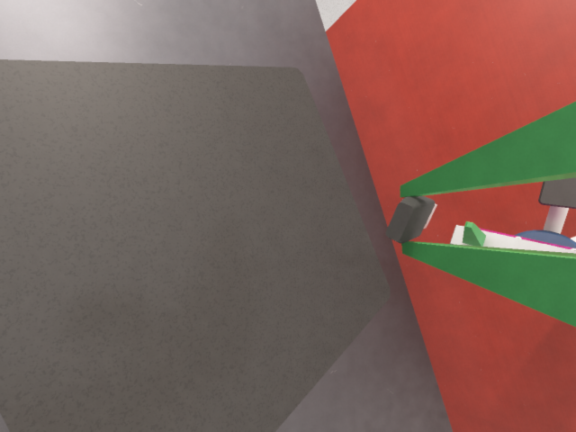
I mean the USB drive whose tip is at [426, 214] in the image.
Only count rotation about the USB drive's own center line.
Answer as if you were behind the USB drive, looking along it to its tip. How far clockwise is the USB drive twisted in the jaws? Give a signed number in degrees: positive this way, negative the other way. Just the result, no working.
+26

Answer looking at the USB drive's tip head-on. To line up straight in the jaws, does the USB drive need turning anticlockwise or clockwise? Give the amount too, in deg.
Clockwise, 26°
